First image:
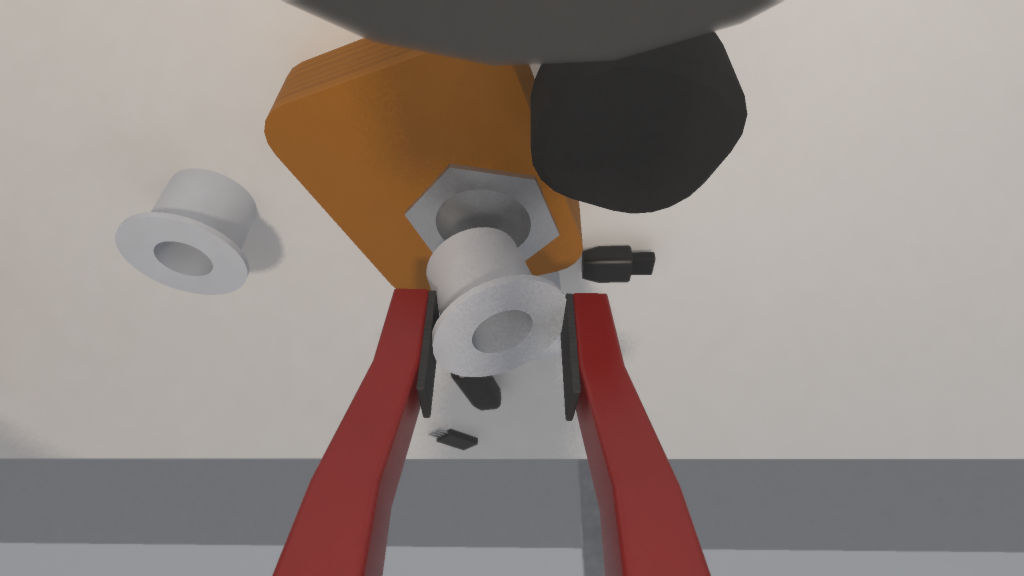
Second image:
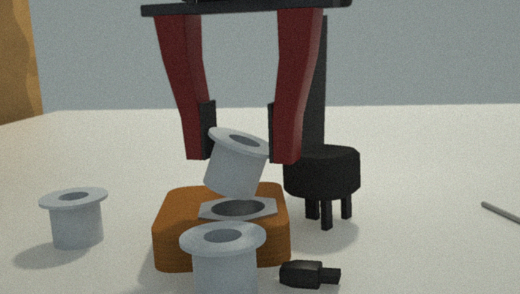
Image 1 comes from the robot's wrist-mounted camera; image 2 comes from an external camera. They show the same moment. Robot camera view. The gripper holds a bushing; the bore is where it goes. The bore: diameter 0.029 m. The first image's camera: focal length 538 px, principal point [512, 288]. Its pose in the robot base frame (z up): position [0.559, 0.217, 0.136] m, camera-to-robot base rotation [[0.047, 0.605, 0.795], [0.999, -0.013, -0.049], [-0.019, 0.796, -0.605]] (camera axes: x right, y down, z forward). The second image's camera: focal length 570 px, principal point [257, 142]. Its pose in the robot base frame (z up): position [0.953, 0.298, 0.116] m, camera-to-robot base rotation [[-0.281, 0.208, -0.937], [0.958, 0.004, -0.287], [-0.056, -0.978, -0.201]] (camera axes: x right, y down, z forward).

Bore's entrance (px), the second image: [238, 207]
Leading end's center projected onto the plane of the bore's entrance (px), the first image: [475, 235]
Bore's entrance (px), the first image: [483, 225]
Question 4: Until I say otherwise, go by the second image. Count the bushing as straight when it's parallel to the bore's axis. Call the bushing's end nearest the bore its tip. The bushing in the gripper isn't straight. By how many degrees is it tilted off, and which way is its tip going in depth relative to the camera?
3.4°, tip away from the camera
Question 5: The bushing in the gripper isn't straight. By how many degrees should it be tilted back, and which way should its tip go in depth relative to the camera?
3.4°, tip toward the camera
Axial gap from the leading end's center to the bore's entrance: 12 mm
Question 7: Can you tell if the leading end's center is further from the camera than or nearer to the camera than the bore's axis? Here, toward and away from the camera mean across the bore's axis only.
Nearer
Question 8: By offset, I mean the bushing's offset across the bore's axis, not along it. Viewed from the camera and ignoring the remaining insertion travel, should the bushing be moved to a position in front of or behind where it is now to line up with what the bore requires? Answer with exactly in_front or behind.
behind
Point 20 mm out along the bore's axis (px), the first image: [479, 276]
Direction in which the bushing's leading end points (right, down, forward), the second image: [-0.31, 0.92, 0.22]
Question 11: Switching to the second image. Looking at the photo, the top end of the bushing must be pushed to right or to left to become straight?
left
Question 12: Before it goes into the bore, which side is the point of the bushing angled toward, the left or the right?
It's angled toward the left.
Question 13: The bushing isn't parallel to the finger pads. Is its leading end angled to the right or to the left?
Left
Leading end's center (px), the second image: [228, 188]
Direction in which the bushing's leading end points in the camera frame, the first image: [-0.34, -0.69, 0.64]
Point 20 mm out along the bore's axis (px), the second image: [235, 171]
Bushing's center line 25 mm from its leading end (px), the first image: [500, 326]
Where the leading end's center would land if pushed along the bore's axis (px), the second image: [230, 209]
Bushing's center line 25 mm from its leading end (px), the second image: [243, 144]
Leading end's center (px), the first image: [472, 264]
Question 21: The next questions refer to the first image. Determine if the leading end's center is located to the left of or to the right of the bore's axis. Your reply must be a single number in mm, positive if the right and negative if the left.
-2
